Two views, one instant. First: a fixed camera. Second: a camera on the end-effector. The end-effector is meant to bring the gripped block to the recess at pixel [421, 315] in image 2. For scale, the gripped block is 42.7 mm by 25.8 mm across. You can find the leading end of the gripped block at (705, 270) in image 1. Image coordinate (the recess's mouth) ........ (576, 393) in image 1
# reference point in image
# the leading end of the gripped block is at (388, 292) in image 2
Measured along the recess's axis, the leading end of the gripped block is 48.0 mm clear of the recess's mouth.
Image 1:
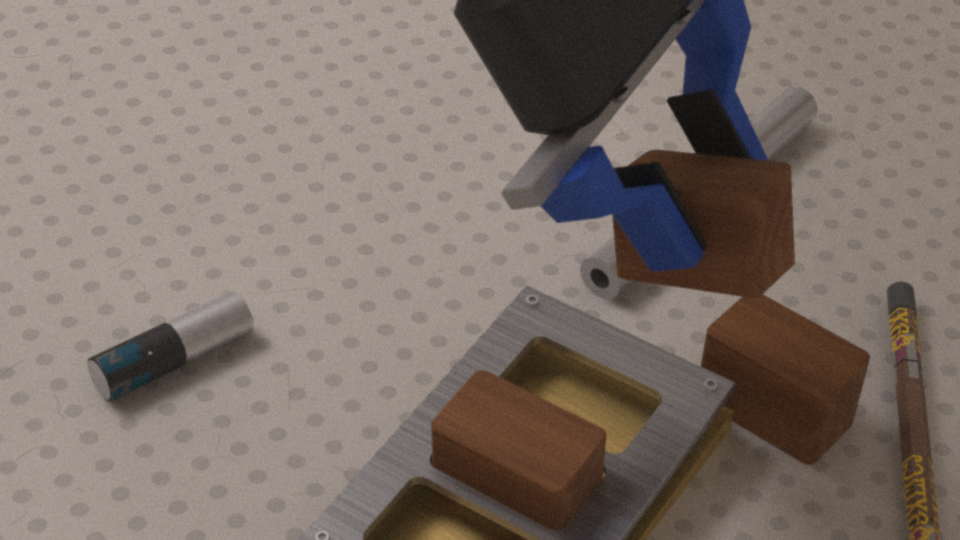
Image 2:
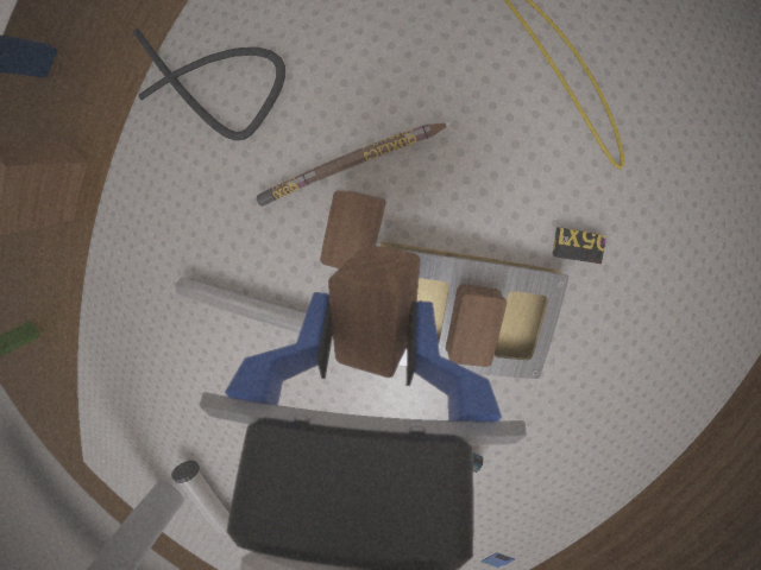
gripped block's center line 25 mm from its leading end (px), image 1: (700, 183)
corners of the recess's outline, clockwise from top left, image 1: (536, 332), (667, 395), (618, 457), (486, 391)
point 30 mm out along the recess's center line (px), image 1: (580, 322)
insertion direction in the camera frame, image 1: [0.00, 0.70, 0.71]
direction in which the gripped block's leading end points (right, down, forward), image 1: [0.11, 0.92, 0.39]
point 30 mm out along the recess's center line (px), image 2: (423, 336)
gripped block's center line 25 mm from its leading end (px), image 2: (365, 326)
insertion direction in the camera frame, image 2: [0.08, -0.27, 0.96]
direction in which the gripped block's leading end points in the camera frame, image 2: [0.36, -0.50, 0.79]
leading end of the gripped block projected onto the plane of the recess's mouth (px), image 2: (393, 267)
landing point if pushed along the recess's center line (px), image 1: (690, 387)
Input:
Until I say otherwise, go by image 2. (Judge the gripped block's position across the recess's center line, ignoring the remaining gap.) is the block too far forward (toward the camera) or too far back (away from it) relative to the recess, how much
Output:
too far forward, 28.8 mm
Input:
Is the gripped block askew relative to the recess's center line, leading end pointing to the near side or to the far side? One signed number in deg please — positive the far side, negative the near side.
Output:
-16
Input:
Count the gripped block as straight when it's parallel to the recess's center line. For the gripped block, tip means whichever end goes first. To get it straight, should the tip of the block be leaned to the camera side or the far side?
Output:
Lean it 16° to the far side.
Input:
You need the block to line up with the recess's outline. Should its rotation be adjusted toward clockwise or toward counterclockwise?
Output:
It should be adjusted toward clockwise.
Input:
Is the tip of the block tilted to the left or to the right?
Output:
The tip is tilted to the right.
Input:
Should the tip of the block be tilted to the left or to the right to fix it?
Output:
The tip should be tilted to the left.
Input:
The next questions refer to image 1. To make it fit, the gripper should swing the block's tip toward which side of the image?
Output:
Left
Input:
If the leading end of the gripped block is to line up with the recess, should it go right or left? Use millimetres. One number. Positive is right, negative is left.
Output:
-32.4
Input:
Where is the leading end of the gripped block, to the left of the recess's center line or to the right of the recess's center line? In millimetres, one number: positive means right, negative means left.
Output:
+32.4
